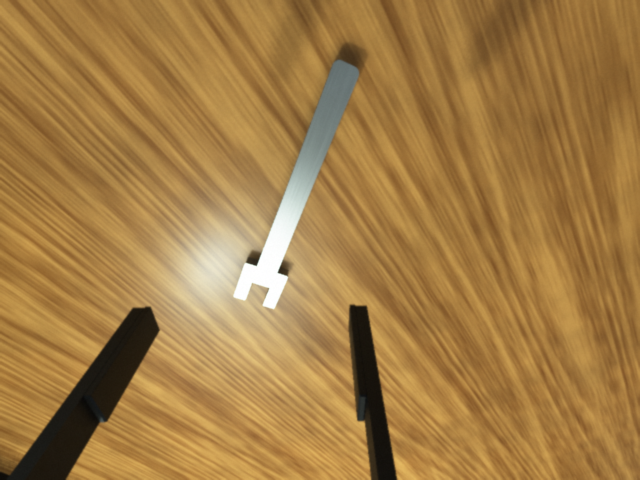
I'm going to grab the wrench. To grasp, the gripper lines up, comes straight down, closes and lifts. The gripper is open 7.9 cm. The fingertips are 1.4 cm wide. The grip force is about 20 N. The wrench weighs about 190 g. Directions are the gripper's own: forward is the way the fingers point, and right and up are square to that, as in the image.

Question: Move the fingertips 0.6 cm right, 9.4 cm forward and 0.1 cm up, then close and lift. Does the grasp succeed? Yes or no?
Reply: Yes

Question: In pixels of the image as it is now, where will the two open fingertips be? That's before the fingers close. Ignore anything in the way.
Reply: (228, 213) and (348, 212)

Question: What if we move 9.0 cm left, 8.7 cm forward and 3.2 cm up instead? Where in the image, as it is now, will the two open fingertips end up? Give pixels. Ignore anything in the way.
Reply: (57, 174) and (188, 172)

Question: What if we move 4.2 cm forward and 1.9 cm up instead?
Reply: (183, 227) and (343, 225)
